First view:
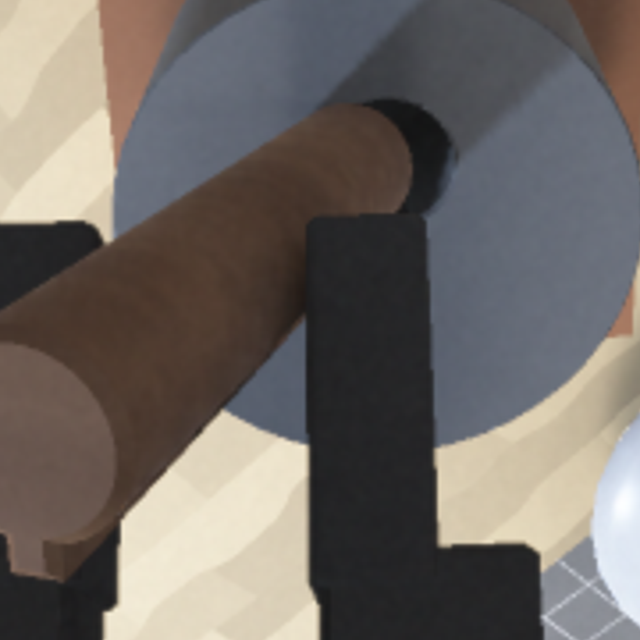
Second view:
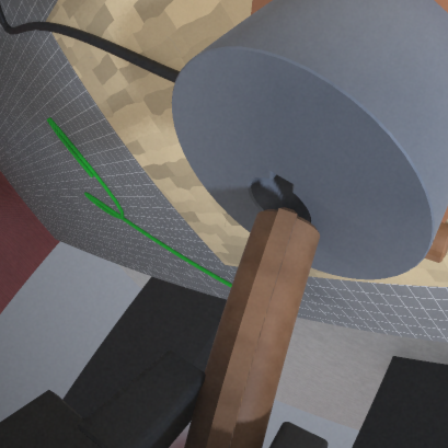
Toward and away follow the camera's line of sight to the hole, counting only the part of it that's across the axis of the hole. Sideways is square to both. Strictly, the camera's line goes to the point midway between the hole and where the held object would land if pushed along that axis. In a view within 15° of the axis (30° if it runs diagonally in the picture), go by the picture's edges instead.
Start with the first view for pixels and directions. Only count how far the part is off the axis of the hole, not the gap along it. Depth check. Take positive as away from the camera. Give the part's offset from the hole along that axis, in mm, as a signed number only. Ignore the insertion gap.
-0.7

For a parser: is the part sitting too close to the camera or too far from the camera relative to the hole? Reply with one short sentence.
It is too close to the camera.

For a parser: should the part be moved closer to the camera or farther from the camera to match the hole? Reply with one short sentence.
It should be moved farther from the camera.

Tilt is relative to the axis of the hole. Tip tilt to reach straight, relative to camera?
11° toward the camera.

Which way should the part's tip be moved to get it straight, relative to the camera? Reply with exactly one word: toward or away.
toward

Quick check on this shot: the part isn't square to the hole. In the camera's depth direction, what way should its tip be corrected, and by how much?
Toward the camera, 11°

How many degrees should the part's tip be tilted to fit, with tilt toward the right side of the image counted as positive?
-13°

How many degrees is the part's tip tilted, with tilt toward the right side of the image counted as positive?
13°

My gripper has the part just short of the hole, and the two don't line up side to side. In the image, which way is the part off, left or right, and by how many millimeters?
Left, 4.0 mm
